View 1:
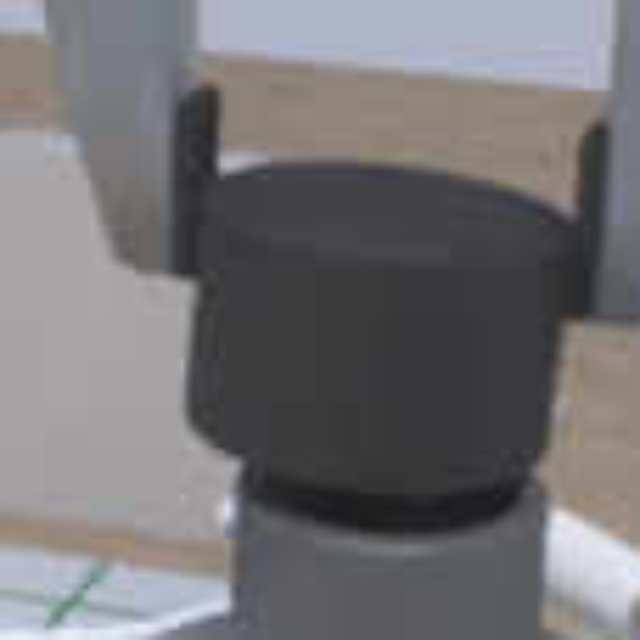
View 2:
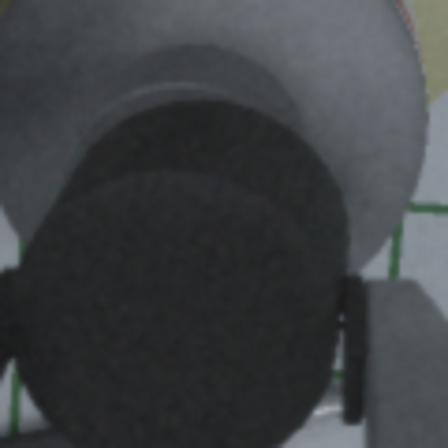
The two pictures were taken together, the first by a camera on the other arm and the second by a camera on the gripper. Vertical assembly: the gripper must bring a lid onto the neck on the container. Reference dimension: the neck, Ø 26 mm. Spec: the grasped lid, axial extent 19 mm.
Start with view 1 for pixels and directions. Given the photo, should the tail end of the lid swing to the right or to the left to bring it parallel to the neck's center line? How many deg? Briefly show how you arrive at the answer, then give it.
Leading end at (366,426)
10 mm back along its center line: (378,311)
If it were straight, that would be at (371,311)
The difference has a component of 7.2 px to the right
At about 12.28 px/mm, that's 7.2 / 12.28 = 0.6 mm
Its tail end leans asin(0.6 / 10) = 3° that way, so its leading end points to the left
Final answer: left, 3°
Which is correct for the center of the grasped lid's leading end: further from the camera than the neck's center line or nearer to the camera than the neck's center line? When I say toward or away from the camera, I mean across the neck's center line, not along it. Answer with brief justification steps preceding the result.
View 1: leading end at (366,426), neck at (392,483)
View 2: leading end at (204,237), neck at (181,201)
Let g be the gap along the axis, d the offset away from view 1's camera, and s the offset to the right in view 1
s ≈ -2.4 mm
In view 1 it looks 4.6 mm out along the axis: 0.93 g + 0.38 d = 4.6
In view 2 it looks 2.9 mm out along the axis: 0.4 g + 0.83 d + 0.39 s = 2.9
Solving: g = 3.8 mm, d = 2.8 mm
Final answer: further
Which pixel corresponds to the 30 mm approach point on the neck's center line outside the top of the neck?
(411,128)
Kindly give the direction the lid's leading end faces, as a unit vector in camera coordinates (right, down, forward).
[-0.10, 0.95, 0.30]
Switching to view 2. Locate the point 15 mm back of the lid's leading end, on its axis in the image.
(179,308)
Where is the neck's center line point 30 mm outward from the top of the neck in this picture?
(140,341)
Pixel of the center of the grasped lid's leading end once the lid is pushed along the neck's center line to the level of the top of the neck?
(208,222)
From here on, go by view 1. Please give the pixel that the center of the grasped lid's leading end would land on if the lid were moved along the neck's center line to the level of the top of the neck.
(363,469)
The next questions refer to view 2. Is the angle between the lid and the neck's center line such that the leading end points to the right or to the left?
right
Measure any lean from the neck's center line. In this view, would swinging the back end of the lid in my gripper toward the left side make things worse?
Yes
